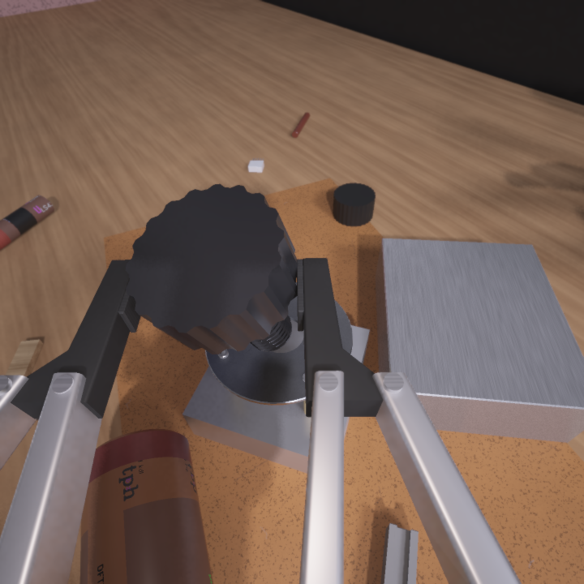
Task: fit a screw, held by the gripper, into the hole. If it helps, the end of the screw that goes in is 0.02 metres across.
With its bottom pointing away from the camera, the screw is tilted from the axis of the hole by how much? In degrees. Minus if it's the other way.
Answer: 14
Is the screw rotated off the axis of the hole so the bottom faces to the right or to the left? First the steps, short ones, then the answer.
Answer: Bottom at [270, 330]
50 mm back along its center line: [223, 276]
If it were straight, that would be at [258, 241]
The difference has a component of 37.1 px to the left
At about 3.1 px/mm, that's 37.1 / 3.1 = 12.0 mm
Its top leans asin(12.0 / 50) = 14° that way, so its bottom points to the right
Answer: right
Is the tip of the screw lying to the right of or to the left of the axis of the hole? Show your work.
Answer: Bottom at [270, 330], hole at [281, 333]
Gap along the axis ≈ 15.2 mm
Pushed straight in, it lands at [273, 350]
Its miss has a component of 10.0 px to the left
Scale that way ≈ 2.14 px/mm
Offset = 10.0 / 2.14 = 4.7 mm
Answer: left
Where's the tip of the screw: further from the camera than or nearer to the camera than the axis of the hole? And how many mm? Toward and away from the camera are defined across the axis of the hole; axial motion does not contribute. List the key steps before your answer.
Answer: Bottom at [270, 330], hole at [281, 333]
Gap along the axis ≈ 15.2 mm
Pushed straight in, it lands at [273, 350]
Its miss has a component of 15.0 px nearer to the camera
Scale that way ≈ 1.78 px/mm
Offset = 15.0 / 1.78 = 8.4 mm
Answer: 8.4 mm nearer
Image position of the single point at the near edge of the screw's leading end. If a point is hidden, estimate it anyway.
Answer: [274, 350]
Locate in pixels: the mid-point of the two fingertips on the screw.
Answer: [221, 270]
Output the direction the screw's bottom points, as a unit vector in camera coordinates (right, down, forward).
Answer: [0.25, 0.43, 0.87]
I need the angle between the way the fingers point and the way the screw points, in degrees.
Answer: 78
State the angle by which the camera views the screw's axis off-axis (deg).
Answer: 27
